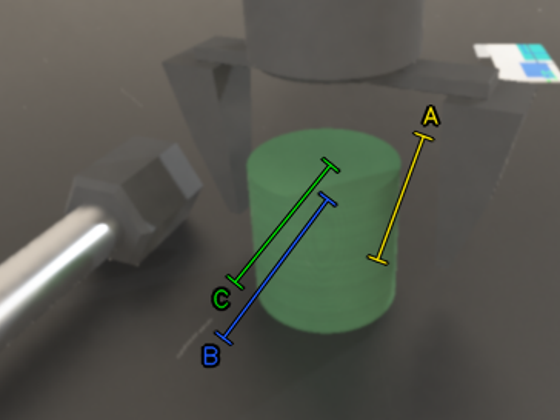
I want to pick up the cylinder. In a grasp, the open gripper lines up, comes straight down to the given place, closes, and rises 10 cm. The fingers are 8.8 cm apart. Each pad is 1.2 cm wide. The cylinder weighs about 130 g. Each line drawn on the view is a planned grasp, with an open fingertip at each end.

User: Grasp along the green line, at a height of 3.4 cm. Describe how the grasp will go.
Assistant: It's held firmly, and lifts cleanly.
